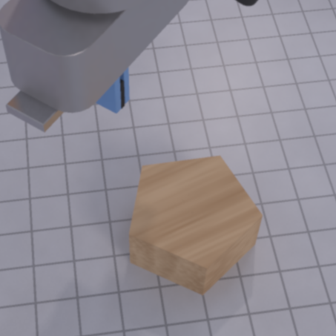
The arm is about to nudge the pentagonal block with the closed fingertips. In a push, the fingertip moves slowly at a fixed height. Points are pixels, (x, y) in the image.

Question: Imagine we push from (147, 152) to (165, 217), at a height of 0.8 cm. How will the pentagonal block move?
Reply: It slides, and turns counterclockwise by about 30° (seen from above).
